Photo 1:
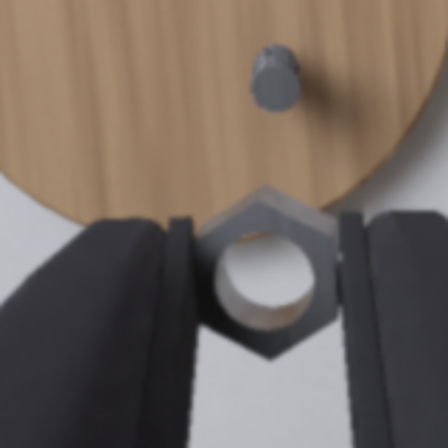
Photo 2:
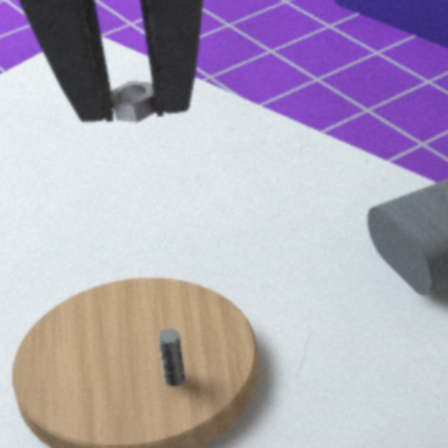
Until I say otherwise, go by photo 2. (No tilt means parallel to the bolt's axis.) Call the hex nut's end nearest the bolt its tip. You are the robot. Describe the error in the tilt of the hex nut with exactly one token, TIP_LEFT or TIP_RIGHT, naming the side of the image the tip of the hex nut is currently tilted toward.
TIP_RIGHT
